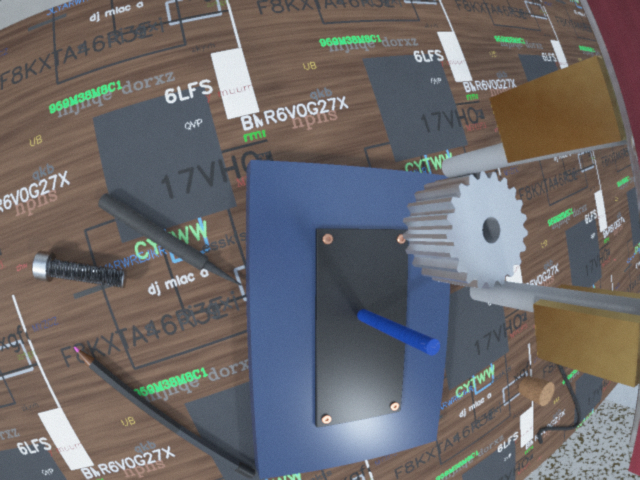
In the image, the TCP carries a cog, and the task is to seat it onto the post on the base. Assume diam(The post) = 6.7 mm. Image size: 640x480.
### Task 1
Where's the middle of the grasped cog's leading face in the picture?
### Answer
(444, 230)
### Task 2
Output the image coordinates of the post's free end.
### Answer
(433, 347)
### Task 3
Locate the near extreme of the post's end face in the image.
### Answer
(426, 346)
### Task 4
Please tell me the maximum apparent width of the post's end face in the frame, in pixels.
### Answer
17
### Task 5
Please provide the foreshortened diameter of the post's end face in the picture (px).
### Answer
13
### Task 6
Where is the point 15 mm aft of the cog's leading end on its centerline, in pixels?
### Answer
(474, 230)
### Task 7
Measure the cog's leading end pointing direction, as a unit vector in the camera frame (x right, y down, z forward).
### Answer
[-0.32, -0.01, 0.95]
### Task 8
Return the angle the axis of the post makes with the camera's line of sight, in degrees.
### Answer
40
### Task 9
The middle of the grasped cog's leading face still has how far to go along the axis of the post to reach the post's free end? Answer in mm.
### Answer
12.6 mm
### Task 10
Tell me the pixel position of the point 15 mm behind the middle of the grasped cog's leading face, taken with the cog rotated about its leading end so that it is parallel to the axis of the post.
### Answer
(474, 230)
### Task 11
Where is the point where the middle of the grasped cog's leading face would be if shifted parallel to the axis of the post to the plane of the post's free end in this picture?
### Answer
(423, 231)
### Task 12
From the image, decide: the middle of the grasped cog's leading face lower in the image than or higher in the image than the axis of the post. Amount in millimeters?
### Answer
42.0 mm higher
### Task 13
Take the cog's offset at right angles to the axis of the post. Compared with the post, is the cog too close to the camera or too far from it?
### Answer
Too close
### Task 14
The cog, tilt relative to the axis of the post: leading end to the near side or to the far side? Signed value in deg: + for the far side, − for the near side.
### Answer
0
